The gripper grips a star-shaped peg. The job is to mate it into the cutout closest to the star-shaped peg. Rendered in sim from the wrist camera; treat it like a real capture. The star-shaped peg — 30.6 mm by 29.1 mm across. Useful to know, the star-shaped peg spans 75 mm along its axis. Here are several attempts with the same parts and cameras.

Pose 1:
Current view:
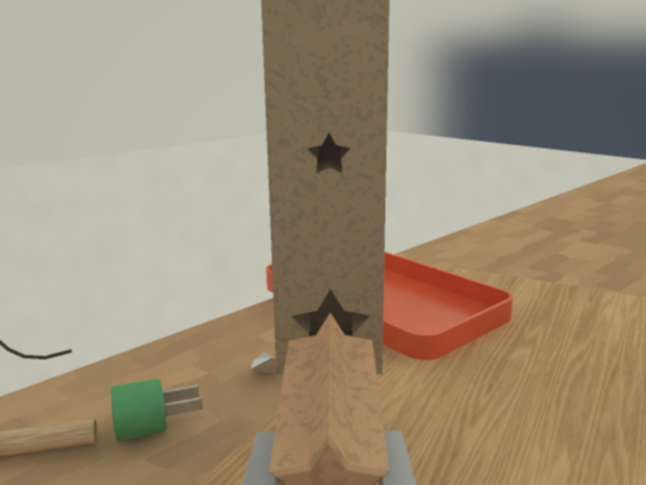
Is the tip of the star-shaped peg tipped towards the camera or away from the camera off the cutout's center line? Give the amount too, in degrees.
0°
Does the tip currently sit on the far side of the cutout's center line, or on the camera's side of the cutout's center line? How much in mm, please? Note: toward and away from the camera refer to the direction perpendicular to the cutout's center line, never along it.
0.0 mm
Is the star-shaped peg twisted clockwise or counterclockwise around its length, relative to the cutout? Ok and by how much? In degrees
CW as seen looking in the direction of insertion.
0°

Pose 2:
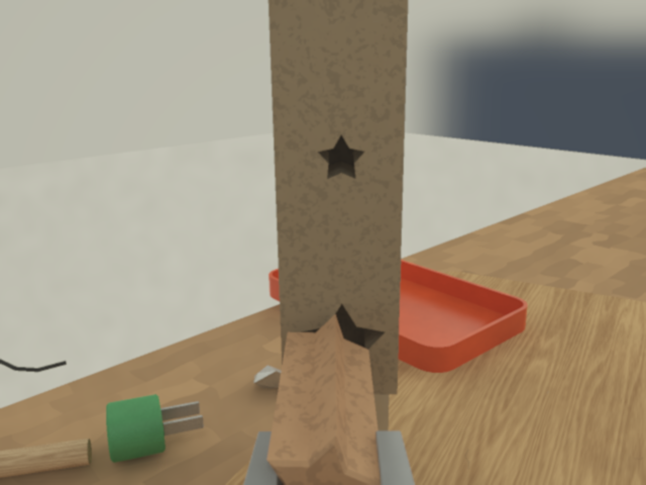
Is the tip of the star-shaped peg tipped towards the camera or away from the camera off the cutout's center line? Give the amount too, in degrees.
0°
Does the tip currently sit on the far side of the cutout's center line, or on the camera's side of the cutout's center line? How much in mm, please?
1.8 mm to the far side
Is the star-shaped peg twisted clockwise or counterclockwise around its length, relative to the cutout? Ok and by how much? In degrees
14° clockwise

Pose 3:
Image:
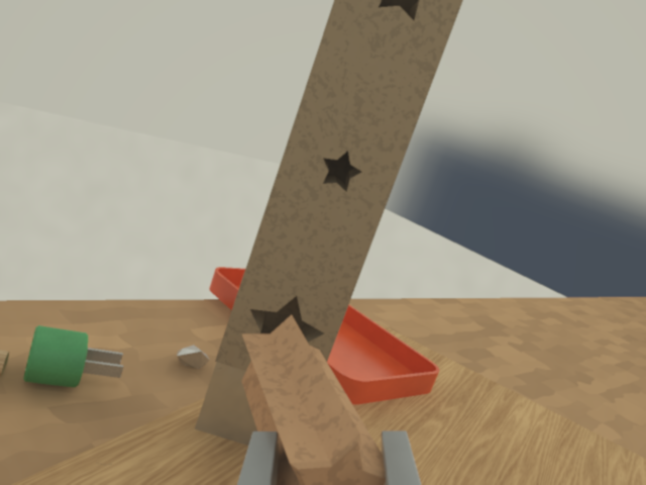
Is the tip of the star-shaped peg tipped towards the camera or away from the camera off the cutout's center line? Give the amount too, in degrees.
2° towards
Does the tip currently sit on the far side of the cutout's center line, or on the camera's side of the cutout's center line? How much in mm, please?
1.9 mm to the camera's side
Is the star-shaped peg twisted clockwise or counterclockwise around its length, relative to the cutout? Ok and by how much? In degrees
1° clockwise

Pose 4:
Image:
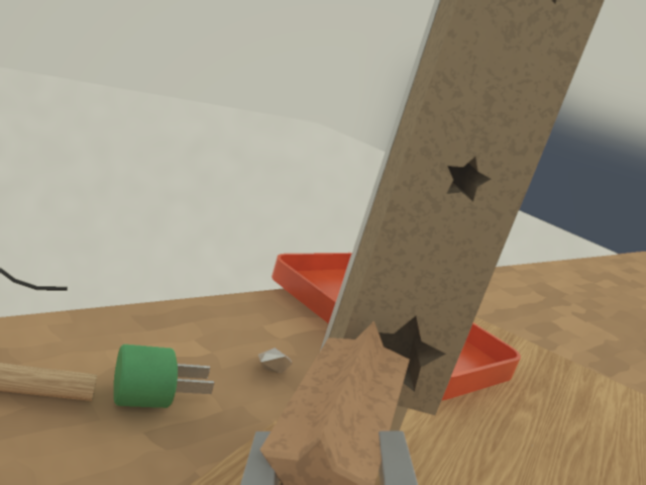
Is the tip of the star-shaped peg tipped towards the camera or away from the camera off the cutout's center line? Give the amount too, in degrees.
5° away
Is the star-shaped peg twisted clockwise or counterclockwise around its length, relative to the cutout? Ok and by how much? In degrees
7° counterclockwise

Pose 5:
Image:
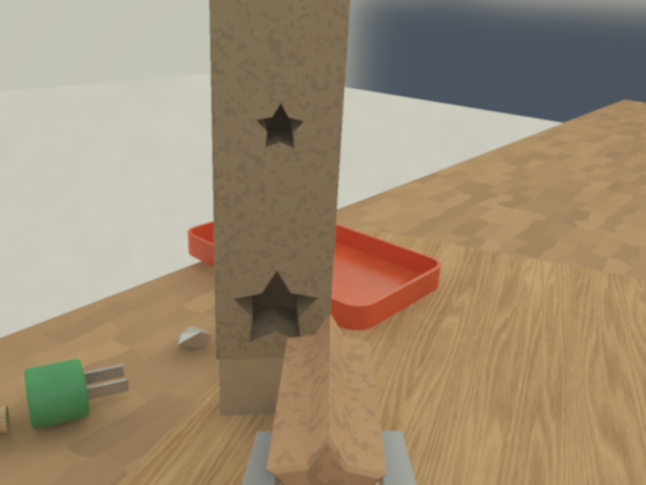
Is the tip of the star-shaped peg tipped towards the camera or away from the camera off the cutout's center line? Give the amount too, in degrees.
6° away
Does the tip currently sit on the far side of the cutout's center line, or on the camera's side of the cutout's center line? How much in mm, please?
13.5 mm to the far side
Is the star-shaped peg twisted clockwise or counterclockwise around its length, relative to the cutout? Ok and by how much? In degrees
0°

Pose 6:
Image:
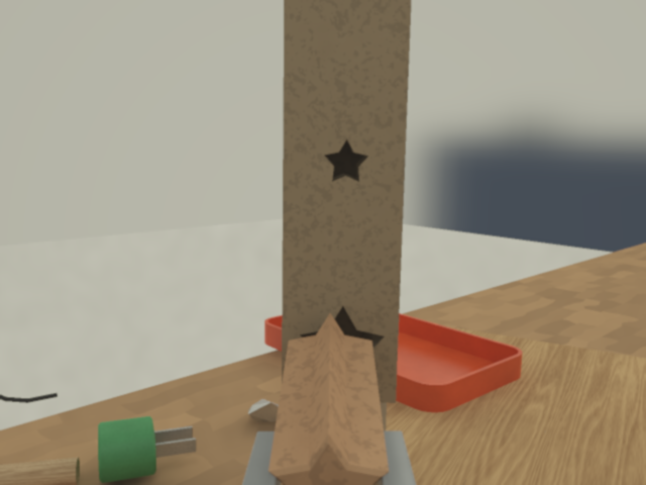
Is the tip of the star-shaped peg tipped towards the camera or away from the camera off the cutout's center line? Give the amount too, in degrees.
8° towards
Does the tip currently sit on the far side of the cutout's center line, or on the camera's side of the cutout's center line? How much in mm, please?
0.5 mm to the camera's side
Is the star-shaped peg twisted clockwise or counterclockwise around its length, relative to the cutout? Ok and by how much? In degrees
1° counterclockwise

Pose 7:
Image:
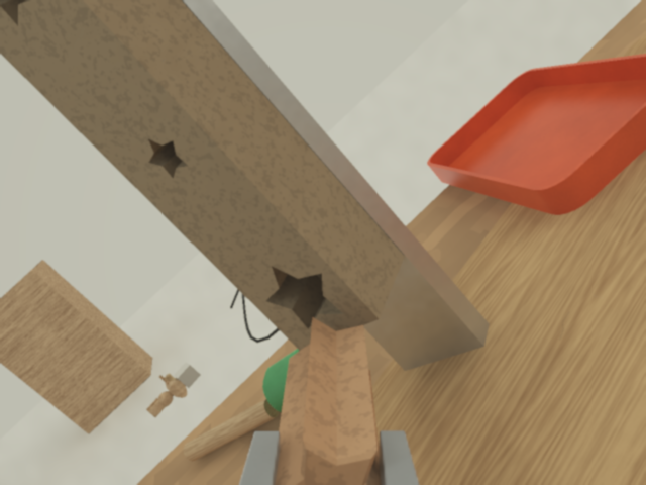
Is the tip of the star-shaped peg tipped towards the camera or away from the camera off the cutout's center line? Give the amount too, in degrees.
28° away
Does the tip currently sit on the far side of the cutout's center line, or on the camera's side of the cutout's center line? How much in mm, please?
9.5 mm to the far side
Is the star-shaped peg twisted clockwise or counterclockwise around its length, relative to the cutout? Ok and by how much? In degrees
13° clockwise

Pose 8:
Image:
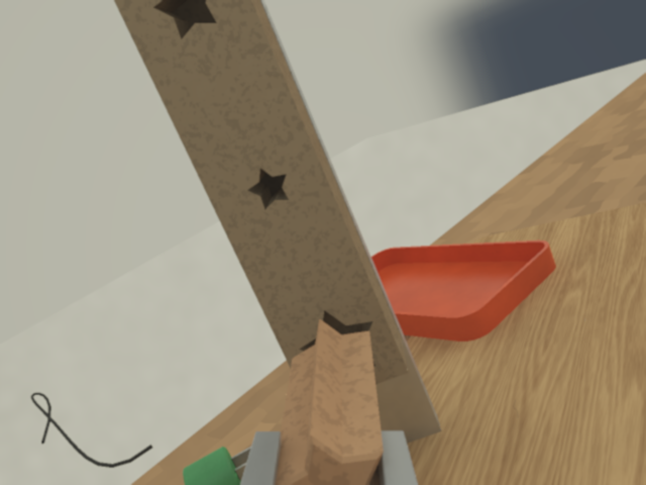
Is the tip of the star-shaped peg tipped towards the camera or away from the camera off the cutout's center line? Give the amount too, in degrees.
0°
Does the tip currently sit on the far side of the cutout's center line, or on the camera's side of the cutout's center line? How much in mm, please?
5.0 mm to the camera's side
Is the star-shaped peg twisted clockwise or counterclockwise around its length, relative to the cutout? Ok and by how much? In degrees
1° clockwise
